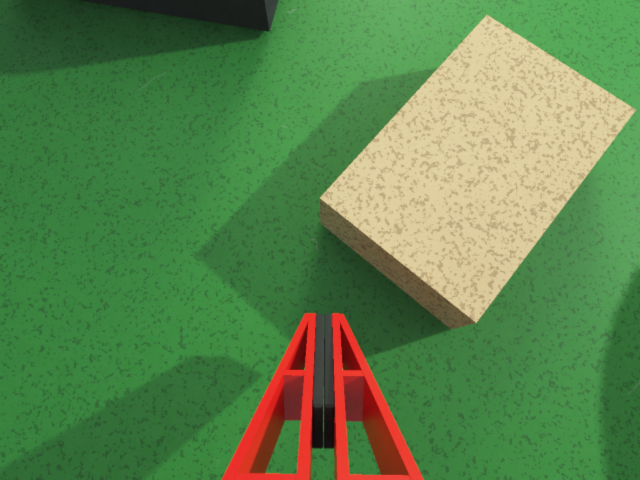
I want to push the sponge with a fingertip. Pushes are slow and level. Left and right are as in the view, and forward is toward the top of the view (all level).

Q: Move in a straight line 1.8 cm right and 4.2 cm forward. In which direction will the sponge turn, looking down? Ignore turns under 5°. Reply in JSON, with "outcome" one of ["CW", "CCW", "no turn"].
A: {"outcome": "CW"}

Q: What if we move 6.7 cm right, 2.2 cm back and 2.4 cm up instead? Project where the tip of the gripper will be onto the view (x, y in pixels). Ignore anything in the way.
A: (608, 419)
